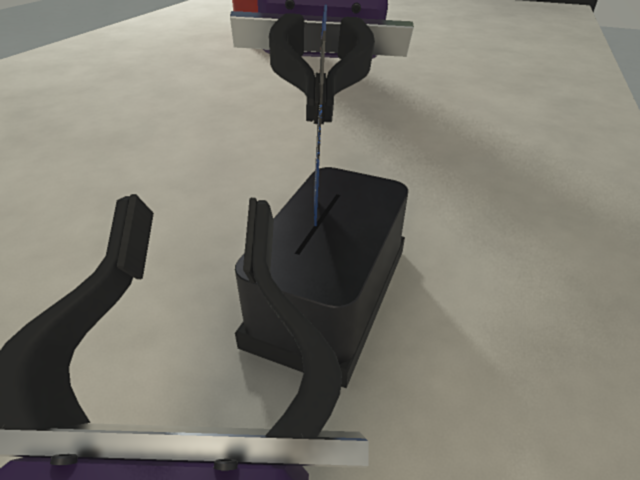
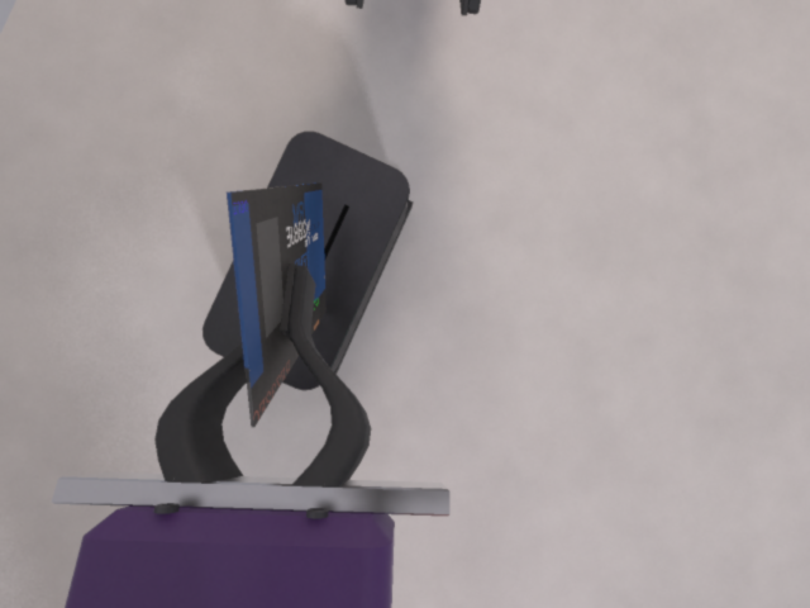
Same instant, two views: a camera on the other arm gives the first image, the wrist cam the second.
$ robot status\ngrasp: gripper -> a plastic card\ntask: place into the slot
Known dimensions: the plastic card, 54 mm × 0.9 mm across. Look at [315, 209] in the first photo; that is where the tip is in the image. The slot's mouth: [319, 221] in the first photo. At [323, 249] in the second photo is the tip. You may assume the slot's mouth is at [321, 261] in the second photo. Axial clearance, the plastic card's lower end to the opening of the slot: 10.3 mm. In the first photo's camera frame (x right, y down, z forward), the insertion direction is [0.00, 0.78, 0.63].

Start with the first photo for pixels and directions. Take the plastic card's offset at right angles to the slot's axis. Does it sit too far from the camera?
No.
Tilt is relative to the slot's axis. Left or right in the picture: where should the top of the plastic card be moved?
Left
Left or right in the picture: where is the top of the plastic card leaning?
Right
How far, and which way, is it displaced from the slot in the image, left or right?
2 mm left
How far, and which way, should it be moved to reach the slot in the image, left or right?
2 mm right
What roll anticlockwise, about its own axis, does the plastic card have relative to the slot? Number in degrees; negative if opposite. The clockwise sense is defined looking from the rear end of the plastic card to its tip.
22.9
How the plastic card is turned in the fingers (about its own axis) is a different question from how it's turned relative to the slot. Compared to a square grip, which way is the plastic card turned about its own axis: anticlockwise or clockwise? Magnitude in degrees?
0.0°
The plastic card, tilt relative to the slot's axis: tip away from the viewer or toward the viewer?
toward
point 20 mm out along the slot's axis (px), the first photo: [319, 188]
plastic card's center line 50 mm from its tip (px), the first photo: [319, 103]
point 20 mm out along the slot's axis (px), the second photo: [313, 255]
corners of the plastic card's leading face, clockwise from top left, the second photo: [319, 186], [322, 186], [326, 307], [324, 307]
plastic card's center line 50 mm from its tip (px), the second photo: [289, 279]
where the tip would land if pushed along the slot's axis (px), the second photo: [326, 253]
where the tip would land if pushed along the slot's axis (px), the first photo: [315, 226]
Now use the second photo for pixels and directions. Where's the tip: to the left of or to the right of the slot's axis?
right
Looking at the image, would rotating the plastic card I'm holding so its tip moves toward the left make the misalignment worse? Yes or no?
No
